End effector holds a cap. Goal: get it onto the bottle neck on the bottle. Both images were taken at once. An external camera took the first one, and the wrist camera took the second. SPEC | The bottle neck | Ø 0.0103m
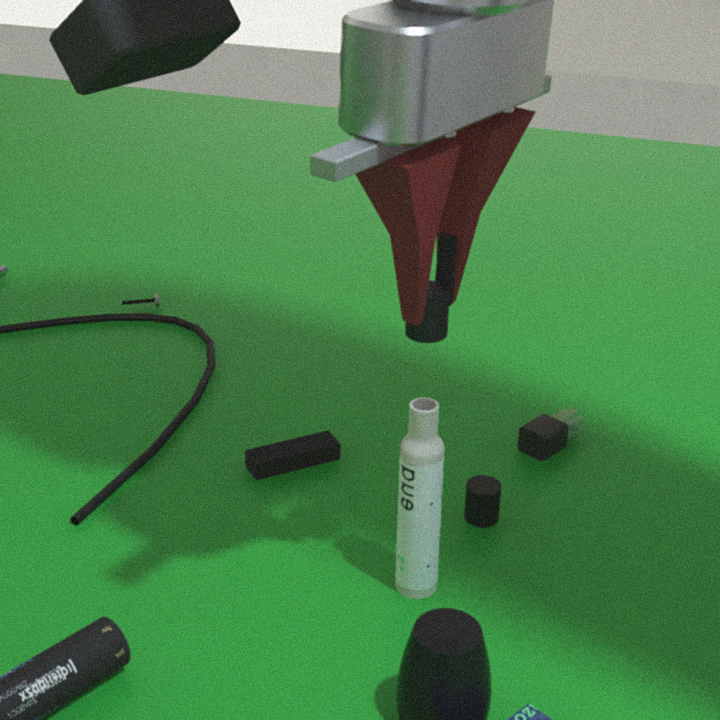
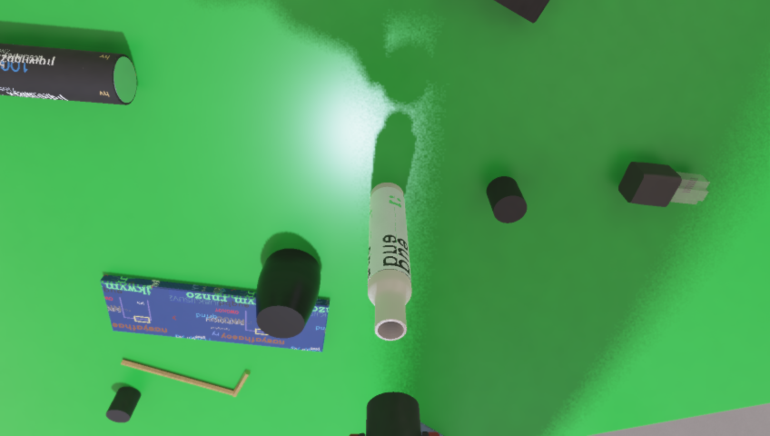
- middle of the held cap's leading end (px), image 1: (426, 334)
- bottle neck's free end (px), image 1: (424, 404)
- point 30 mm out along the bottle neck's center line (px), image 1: (427, 326)
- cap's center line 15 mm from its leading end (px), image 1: (428, 293)
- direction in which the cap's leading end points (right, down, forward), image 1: [-0.01, 0.89, 0.46]
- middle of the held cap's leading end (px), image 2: (392, 406)
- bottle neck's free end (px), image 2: (390, 330)
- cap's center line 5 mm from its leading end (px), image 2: (393, 424)
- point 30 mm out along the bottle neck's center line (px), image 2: (393, 417)
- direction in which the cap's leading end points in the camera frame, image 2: [-0.01, -0.58, 0.82]
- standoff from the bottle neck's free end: 27 mm
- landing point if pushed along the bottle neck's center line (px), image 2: (390, 329)
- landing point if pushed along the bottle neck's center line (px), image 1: (423, 404)
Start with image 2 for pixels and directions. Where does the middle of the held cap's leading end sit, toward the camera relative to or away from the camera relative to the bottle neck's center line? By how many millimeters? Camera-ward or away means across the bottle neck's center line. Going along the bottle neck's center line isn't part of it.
0 mm
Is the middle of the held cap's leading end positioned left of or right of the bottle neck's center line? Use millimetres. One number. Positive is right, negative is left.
0
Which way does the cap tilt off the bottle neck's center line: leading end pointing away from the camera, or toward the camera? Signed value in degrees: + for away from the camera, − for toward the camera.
0
